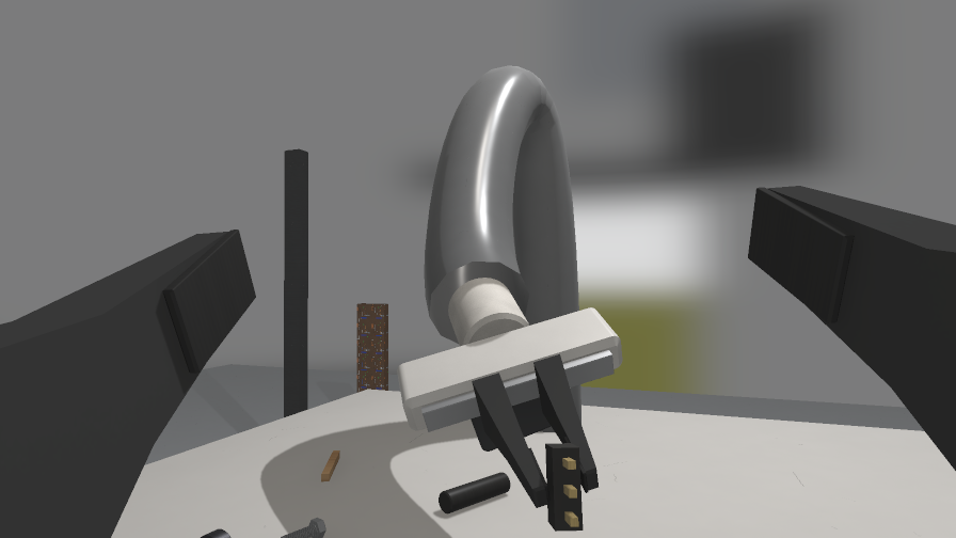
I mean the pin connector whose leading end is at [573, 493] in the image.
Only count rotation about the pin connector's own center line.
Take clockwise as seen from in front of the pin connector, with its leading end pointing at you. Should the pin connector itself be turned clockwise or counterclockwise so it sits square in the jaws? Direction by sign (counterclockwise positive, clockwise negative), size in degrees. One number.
+16

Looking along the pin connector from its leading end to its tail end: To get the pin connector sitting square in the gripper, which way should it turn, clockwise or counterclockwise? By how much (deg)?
Counterclockwise, 16°

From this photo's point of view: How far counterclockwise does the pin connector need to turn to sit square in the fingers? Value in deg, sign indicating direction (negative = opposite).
+16
